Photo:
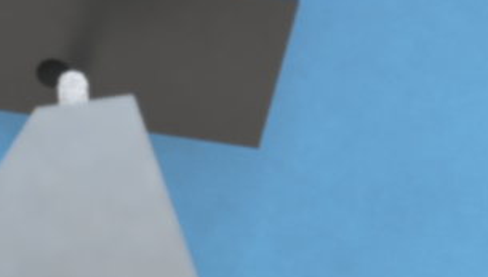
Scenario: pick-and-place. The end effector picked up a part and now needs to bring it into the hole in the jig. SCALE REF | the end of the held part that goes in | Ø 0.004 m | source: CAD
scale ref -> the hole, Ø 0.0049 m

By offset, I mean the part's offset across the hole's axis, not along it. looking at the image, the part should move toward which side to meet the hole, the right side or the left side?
the left side
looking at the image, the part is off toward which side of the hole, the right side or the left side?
the right side
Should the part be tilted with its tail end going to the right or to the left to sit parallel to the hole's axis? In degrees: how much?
Left, 5 degrees
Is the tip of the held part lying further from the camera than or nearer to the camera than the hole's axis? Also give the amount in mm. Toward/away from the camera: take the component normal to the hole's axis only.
0 mm
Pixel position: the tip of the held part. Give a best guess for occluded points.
[72, 83]
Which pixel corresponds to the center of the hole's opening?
[53, 73]
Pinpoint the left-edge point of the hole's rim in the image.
[36, 70]
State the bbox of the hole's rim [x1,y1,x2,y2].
[35, 58, 70, 87]
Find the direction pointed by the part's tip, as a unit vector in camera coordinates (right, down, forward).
[-0.04, -0.49, 0.87]
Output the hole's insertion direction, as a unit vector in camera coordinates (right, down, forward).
[0.08, -0.59, 0.80]
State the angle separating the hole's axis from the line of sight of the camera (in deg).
34 degrees
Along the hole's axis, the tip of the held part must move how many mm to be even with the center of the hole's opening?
2 mm
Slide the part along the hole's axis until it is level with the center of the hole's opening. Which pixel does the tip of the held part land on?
[73, 77]
